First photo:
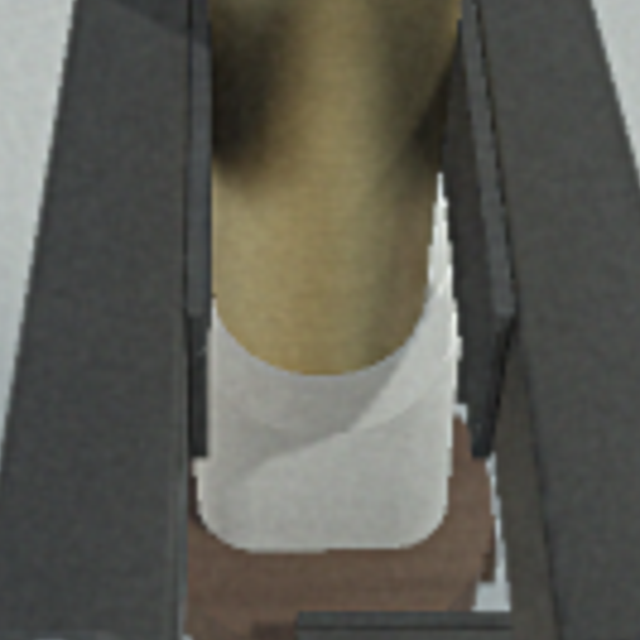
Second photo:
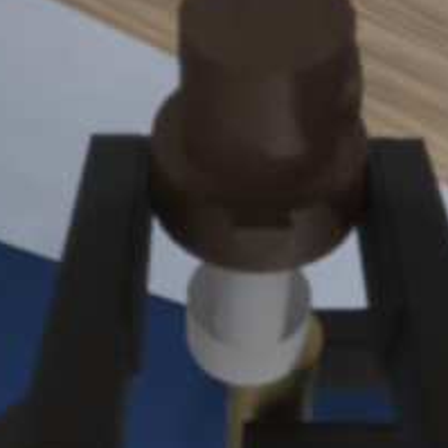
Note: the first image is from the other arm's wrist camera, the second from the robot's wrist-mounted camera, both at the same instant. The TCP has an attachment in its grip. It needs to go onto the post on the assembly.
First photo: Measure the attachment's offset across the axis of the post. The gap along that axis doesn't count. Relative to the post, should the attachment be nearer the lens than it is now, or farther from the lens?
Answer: Nearer

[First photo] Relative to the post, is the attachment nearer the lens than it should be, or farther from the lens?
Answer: Farther

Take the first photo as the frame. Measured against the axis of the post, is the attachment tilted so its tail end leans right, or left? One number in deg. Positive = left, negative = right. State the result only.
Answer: -2

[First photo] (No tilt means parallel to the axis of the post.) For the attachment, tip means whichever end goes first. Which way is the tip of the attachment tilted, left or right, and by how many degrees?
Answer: Left, 2 degrees
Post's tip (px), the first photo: (319, 287)
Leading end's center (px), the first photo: (321, 237)
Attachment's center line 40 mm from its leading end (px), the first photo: (322, 545)
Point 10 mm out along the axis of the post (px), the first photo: (314, 376)
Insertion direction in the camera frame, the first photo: [0.00, -0.70, -0.71]
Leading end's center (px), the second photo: (246, 333)
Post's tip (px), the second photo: (276, 334)
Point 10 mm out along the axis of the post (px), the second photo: (280, 292)
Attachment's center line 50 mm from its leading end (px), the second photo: (262, 83)
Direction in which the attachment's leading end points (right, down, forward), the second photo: [-0.02, 0.72, 0.69]
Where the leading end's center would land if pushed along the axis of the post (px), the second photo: (246, 335)
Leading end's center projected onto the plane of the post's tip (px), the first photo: (321, 233)
